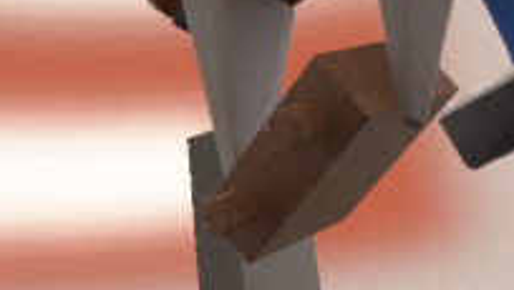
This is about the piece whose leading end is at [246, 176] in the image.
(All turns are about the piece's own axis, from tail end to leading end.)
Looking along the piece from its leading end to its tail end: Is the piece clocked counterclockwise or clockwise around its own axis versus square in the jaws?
Counterclockwise
